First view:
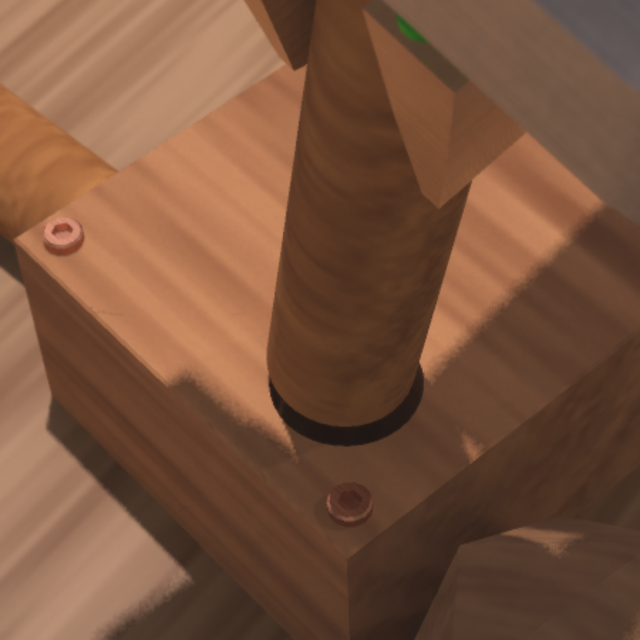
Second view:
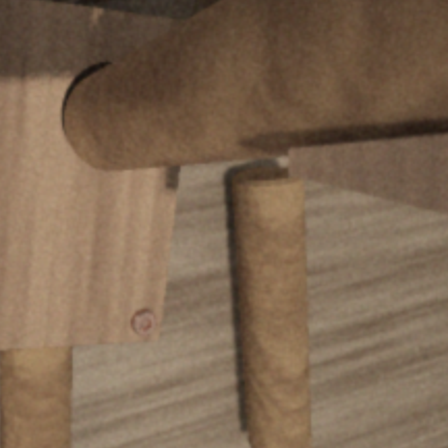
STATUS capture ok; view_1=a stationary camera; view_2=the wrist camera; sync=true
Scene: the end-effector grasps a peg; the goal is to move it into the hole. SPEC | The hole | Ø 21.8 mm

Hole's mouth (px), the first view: (346, 382)
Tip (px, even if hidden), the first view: (340, 363)
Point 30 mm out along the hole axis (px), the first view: (342, 243)
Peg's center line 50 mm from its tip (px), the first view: (384, 161)
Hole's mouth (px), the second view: (109, 113)
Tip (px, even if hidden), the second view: (108, 122)
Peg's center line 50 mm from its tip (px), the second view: (257, 76)
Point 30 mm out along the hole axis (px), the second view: (174, 123)
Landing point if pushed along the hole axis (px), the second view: (105, 121)
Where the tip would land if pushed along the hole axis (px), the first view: (340, 371)
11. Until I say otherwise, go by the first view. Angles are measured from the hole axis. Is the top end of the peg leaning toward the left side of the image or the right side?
Right side
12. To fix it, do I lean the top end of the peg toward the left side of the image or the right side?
Left side
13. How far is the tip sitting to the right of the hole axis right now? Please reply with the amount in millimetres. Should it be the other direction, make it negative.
-0.8
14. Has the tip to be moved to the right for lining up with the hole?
Yes
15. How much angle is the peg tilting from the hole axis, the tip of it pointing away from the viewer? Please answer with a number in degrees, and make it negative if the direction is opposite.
9
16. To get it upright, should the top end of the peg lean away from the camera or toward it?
away
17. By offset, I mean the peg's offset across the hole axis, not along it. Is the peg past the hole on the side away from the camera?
Yes
